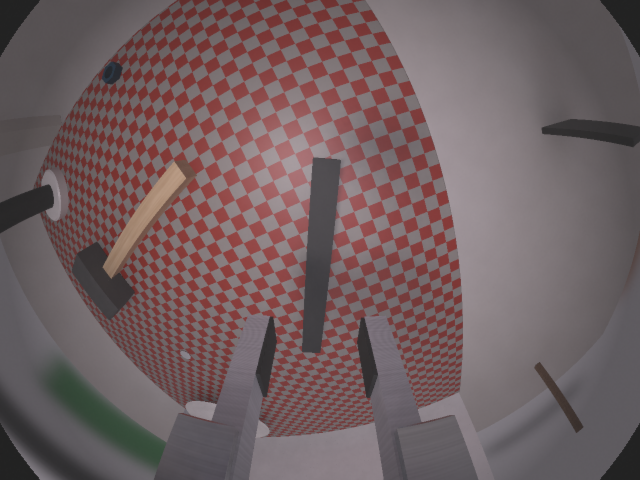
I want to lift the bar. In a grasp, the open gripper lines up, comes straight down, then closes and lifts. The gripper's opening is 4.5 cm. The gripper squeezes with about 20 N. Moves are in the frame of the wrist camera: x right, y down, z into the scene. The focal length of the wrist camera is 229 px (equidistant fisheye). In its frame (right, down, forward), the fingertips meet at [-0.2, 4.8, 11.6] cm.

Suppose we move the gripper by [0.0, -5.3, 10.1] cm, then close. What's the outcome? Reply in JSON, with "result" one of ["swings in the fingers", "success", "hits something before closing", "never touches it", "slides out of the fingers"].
{"result": "success"}

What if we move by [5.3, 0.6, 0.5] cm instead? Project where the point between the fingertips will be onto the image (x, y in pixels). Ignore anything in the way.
[407, 332]

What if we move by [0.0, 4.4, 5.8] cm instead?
[318, 351]

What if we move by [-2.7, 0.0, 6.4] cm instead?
[284, 300]

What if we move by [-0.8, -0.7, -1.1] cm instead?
[300, 325]

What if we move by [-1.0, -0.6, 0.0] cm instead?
[297, 319]

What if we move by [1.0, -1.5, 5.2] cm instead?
[331, 285]

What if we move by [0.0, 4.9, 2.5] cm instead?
[317, 378]
